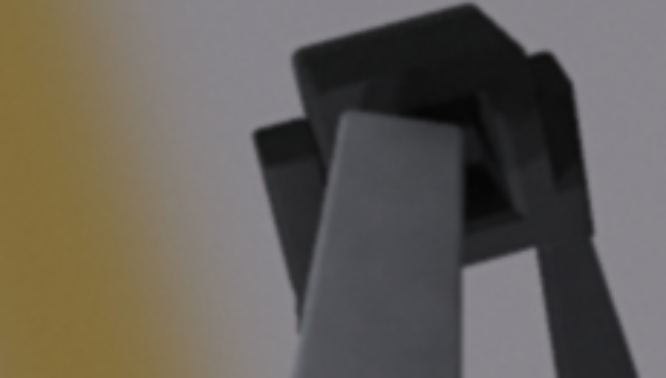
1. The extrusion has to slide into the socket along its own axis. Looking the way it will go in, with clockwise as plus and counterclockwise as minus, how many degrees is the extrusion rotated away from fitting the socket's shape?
+21°
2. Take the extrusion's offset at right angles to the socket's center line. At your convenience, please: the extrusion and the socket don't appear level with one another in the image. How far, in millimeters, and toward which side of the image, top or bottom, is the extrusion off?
Toward the top, 1.6 mm
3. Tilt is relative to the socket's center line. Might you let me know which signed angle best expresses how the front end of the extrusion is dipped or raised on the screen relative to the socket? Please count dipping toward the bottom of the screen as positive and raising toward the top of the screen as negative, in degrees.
-2°
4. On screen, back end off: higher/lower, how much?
Lower, 2°
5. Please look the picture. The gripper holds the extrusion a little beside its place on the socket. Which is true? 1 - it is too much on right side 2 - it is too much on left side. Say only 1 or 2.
2
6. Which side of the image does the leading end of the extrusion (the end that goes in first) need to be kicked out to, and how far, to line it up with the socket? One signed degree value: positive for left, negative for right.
12°
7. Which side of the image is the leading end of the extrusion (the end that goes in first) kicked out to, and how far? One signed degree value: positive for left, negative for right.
-12°
